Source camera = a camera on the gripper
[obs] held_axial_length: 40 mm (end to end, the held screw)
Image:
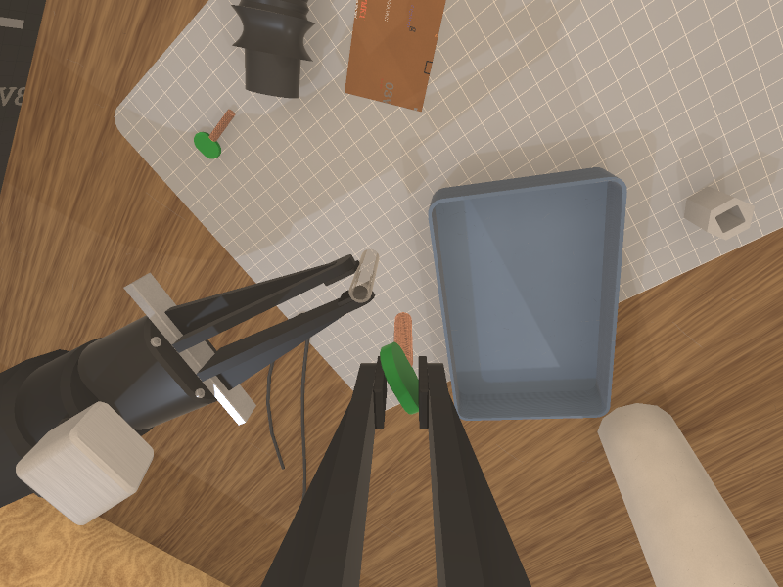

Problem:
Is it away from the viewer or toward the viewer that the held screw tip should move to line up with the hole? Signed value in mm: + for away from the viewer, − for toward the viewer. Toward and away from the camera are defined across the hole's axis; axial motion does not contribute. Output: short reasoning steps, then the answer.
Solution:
Tip at (403, 319), hole at (360, 292)
Gap along the axis ≈ 28.3 mm
Pushed straight in, it lands at (404, 288)
Its miss has a component of 11.3 px toward the viewer
Scale that way ≈ 2.26 px/mm
Offset = 11.3 / 2.26 = 5.0 mm
Final answer: +5.0
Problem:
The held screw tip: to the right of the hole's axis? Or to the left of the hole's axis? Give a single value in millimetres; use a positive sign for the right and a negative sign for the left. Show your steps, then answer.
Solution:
Tip at (403, 319), hole at (360, 292)
Gap along the axis ≈ 28.3 mm
Pushed straight in, it lands at (404, 288)
Its miss has a component of 42.8 px to the right
Scale that way ≈ 2.45 px/mm
Offset = 42.8 / 2.45 = 17.5 mm
Final answer: +17.5
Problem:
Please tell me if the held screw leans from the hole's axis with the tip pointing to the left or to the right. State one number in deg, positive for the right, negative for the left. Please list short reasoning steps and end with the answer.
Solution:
Tip at (403, 319)
30 mm back along its center line: (402, 371)
If it were straight, that would be at (401, 368)
The difference has a component of 1.7 px to the right
At about 3.62 px/mm, that's 1.7 / 3.62 = 0.5 mm
Its tail end leans asin(0.5 / 30) = 1° that way, so its tip points to the left
Final answer: -1
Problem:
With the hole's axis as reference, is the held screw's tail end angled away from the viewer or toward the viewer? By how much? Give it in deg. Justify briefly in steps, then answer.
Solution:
If it were straight, the held screw would be seen about 26° from end-on
It's seen about 29° from end-on
Its tail end leans 29 - 26 = 3° away from the viewer, so its tip points toward the viewer
Final answer: 3° away
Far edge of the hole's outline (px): (359, 299)
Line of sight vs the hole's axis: 24°
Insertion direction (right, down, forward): [0.02, -0.39, 0.92]
